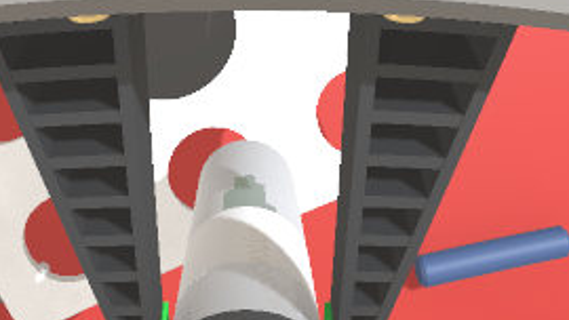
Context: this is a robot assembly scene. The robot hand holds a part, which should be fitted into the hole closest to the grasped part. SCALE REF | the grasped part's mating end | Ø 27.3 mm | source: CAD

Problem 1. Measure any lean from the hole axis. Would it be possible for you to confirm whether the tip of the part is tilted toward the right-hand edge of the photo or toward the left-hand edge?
It is tilted toward the right-hand edge.

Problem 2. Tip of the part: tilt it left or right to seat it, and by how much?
Left by 8°

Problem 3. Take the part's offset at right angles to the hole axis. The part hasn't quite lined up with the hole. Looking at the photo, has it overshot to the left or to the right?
It has overshot to the right.

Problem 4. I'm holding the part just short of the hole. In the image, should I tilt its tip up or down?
Down

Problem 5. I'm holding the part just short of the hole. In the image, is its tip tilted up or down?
Up

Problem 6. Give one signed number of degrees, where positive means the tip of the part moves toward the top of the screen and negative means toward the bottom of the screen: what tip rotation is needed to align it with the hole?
-5
